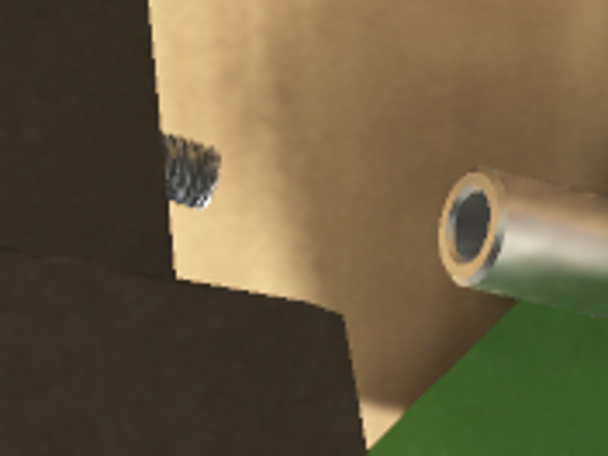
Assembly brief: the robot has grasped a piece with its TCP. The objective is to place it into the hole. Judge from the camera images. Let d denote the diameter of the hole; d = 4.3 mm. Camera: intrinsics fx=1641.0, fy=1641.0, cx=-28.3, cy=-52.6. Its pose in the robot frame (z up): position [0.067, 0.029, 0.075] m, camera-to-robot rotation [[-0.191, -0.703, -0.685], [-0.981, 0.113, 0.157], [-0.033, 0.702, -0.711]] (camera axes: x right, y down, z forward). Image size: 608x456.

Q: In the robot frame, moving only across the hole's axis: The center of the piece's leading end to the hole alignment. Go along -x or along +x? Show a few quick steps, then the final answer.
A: Move down in the image ≈ -0.9 mm, along [-0.57, 0.32, 0.76]
Move farther from the camera ≈ 2.2 mm, along [-0.66, 0.37, -0.65]
x: -0.9 × -0.57 + 2.2 × -0.66 = -0.9 mm
Answer: -x

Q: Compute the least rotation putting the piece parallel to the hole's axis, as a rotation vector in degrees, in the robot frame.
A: [4, -2, 0]

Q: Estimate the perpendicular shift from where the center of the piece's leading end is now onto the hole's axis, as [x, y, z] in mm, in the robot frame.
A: [-0.9, 0.5, -2.1]

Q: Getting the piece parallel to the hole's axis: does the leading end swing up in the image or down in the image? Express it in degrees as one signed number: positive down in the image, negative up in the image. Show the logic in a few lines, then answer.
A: Leading end at (208, 179)
10 mm back along its center line: (48, 130)
If it were straight, that would be at (47, 142)
The difference has a component of 11.7 px up in the image
At about 17.46 px/mm, that's 11.7 / 17.46 = 0.7 mm
Its tail end leans asin(0.7 / 10) = 4° that way, so its leading end points down in the image
Answer: -4

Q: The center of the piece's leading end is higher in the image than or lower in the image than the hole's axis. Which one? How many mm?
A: Lower, 0.9 mm

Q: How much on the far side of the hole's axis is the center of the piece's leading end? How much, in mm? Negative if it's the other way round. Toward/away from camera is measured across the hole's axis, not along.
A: -2.2

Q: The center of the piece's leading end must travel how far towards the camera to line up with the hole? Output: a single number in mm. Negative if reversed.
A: -2.2
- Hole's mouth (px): (467, 224)
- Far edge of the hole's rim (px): (450, 220)
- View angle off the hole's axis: 60°
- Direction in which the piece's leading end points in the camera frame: [0.94, 0.30, 0.13]
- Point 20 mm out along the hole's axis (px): (169, 154)
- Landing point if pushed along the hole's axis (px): (482, 244)
